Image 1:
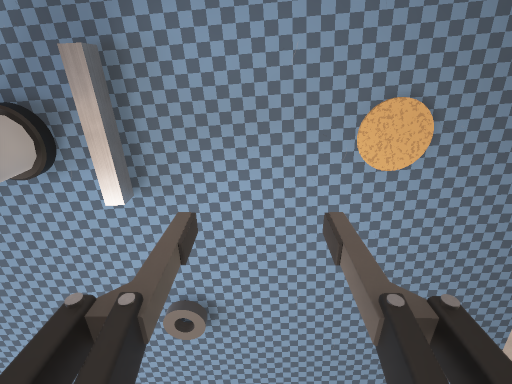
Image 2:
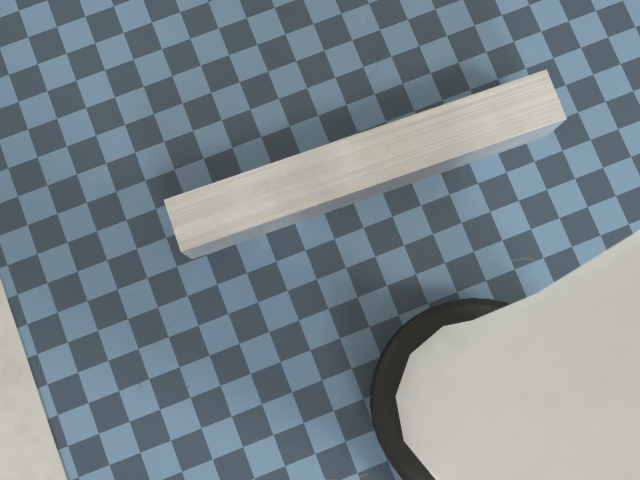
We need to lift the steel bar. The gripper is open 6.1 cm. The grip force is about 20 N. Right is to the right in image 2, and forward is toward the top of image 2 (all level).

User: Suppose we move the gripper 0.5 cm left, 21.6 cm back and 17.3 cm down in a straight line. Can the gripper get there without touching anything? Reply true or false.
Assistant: true
